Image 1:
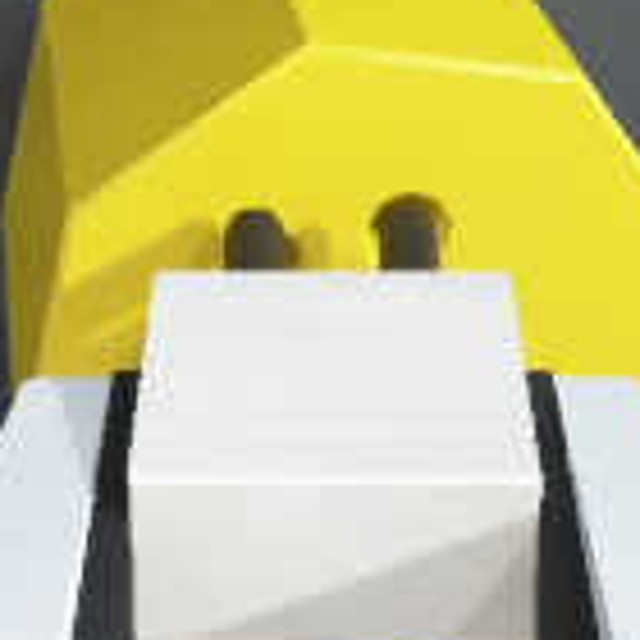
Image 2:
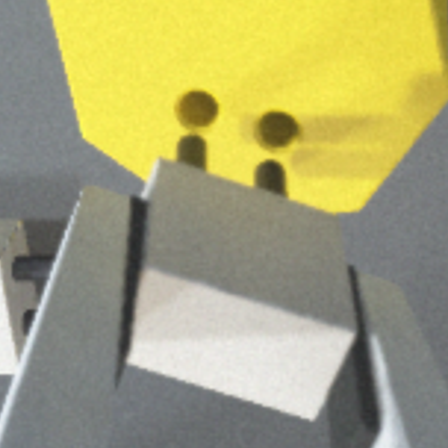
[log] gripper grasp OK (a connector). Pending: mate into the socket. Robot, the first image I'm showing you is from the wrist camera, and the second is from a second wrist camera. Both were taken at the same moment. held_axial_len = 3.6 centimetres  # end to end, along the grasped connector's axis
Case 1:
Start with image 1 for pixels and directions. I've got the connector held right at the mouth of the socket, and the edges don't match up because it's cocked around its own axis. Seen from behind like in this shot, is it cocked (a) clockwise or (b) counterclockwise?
a
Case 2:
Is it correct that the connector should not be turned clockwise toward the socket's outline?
Yes
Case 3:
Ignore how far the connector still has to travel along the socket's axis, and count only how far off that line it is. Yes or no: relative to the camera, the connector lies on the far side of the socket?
No
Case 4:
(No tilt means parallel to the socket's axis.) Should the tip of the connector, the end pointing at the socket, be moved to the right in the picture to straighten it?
No
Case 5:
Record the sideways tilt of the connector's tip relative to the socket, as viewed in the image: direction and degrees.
Right, 11°
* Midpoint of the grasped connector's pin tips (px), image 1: (330,233)
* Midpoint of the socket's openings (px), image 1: (335,252)
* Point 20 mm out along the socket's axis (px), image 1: (389,404)
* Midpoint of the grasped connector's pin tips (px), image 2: (231,160)
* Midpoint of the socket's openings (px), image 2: (238,121)
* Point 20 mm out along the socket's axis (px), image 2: (211,197)
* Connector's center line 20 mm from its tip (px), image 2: (231,251)
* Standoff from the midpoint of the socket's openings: 4 mm
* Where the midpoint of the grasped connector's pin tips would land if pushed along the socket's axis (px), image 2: (235,147)
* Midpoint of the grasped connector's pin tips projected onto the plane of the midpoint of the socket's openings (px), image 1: (321,208)
